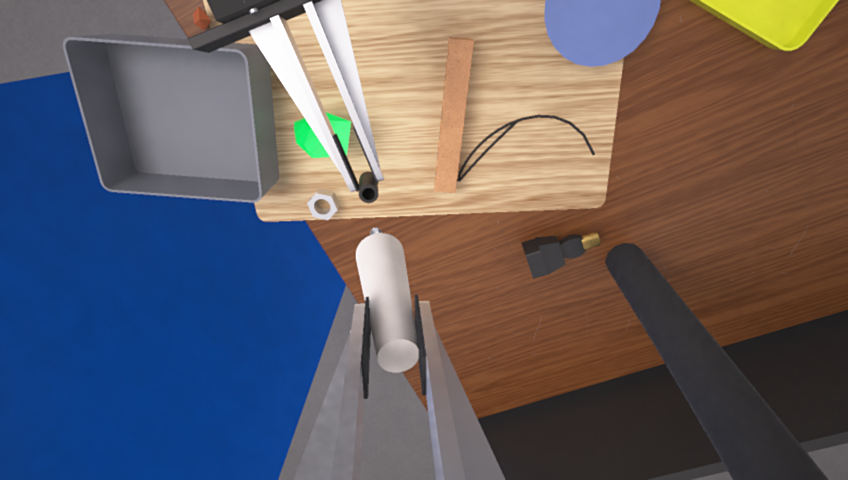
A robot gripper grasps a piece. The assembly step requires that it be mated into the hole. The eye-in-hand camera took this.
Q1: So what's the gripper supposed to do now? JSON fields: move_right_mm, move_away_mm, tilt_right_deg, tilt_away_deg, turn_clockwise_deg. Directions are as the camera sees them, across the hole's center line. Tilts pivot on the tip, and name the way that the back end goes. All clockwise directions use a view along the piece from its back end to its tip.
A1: {"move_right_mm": -3.2, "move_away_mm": -5.0, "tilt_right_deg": -3, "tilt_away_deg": -1, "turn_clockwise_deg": 0}
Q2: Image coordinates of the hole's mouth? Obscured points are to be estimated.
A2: (368, 194)
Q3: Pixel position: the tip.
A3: (375, 232)
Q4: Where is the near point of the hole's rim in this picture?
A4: (368, 187)
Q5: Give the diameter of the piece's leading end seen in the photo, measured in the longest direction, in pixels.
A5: 12
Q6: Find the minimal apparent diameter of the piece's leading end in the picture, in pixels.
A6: 10
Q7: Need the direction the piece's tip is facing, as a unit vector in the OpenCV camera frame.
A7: [-0.17, -0.44, 0.88]
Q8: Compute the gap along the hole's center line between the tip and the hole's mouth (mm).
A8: 43.3
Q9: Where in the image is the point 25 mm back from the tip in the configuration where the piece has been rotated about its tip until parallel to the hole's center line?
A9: (377, 255)
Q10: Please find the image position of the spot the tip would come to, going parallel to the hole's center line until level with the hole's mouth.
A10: (374, 202)
